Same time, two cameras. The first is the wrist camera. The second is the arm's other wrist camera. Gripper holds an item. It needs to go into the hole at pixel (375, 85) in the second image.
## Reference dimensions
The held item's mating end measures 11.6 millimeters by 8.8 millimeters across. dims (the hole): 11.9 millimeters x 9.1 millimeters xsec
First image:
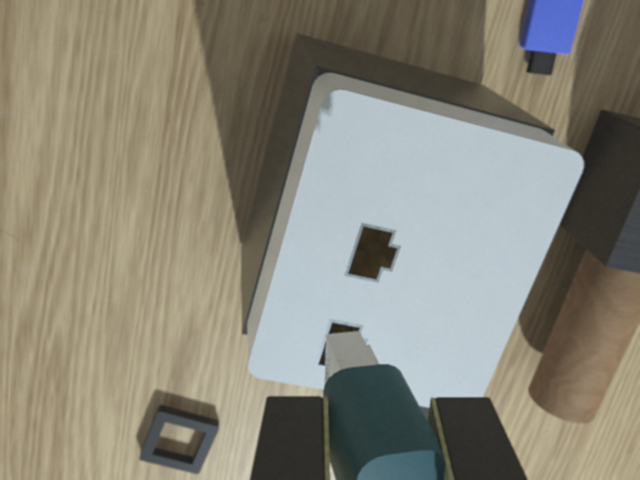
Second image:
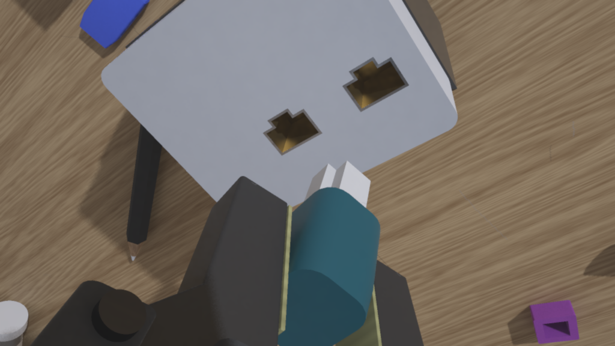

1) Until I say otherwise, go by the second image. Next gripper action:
Tilt the item's back end 4° right and 5° farther from the camera, pivoting on its leading end. Twist it 15° clockwise, as seen from its back end. Shift the item 5.6 mm right and 12.2 mm closer to the camera. Then guide it straight in.
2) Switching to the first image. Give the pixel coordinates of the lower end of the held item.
(341, 357)
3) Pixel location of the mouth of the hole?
(338, 346)
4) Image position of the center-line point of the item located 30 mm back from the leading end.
(387, 466)
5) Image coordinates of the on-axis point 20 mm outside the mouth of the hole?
(351, 398)
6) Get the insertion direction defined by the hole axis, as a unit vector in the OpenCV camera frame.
[-0.11, -0.40, 0.91]
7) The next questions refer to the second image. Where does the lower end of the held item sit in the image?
(340, 186)
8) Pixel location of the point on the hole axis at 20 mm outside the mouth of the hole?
(373, 128)
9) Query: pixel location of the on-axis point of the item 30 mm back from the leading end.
(313, 285)
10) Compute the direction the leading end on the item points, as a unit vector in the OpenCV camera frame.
[0.20, -0.50, 0.84]
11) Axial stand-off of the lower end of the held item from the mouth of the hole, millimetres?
24.2 mm
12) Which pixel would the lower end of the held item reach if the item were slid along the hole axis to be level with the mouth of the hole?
(347, 128)
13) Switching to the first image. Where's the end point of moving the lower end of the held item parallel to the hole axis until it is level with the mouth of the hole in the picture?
(327, 297)
